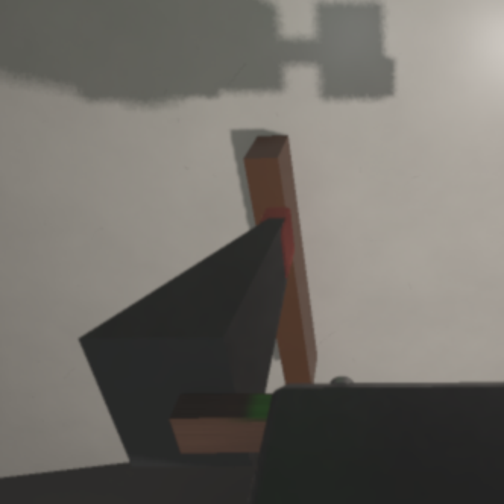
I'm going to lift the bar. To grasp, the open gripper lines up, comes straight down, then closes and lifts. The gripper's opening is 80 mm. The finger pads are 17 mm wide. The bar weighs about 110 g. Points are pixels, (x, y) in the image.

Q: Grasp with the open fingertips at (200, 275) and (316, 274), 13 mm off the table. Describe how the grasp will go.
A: It's held firmly, and lifts cleanly.
